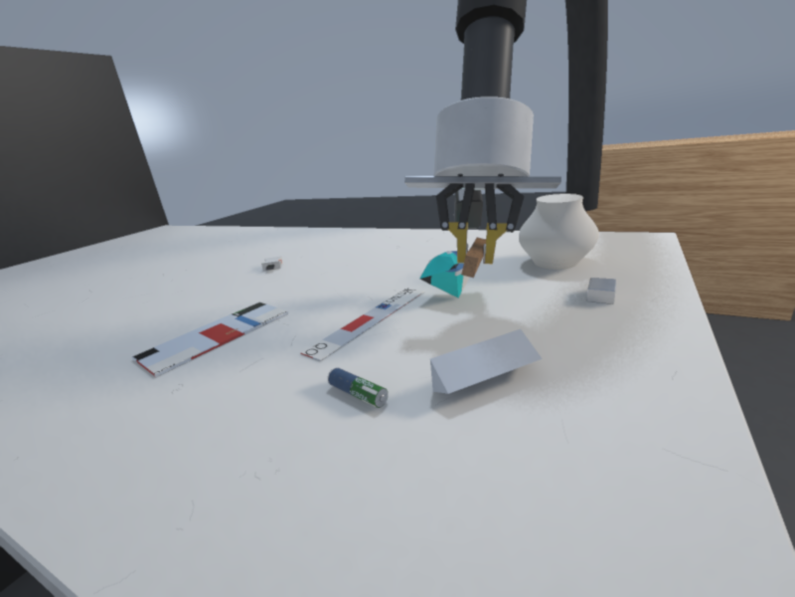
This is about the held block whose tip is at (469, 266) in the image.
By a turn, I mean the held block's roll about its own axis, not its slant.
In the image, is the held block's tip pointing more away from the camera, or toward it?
toward

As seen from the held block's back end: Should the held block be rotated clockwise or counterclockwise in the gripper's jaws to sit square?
clockwise

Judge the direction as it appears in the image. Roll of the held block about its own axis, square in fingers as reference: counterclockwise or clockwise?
clockwise

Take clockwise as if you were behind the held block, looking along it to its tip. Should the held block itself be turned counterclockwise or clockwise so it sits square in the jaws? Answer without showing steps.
clockwise
